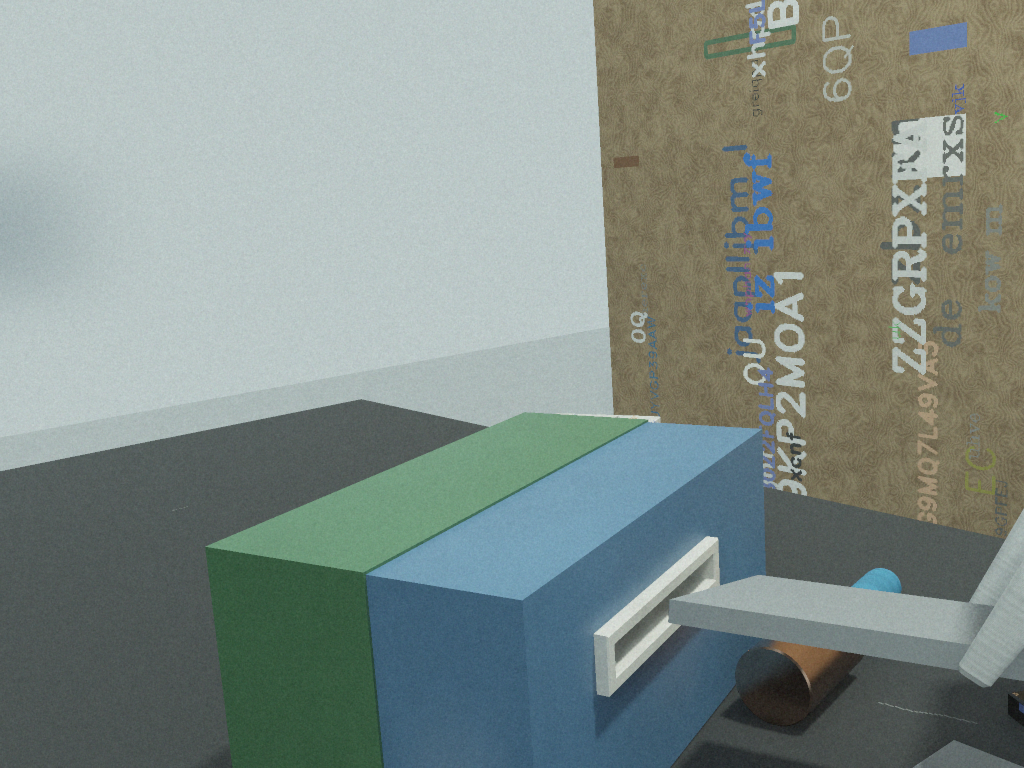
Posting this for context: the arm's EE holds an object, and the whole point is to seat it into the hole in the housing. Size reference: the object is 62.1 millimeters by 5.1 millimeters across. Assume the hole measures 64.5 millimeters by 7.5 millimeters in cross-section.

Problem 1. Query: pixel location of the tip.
(717, 596)
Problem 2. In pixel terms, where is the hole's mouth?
(670, 609)
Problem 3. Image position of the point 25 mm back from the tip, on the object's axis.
(820, 611)
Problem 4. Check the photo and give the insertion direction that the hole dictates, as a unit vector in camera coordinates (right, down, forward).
[-0.86, -0.04, 0.51]
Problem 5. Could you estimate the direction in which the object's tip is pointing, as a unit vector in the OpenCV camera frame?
[-0.86, -0.04, 0.51]
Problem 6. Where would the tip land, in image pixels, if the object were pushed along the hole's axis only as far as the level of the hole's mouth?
(664, 588)
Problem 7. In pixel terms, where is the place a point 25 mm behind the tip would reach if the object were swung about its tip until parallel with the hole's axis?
(820, 611)
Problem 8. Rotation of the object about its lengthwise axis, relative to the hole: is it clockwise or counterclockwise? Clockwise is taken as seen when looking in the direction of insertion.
Clockwise
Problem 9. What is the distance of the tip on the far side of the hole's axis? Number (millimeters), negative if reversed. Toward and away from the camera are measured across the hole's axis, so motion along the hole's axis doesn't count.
-5.5
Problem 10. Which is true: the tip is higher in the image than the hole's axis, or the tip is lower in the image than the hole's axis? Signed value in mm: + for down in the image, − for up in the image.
-4.8
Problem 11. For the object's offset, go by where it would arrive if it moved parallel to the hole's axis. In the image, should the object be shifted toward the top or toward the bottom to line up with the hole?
Toward the bottom
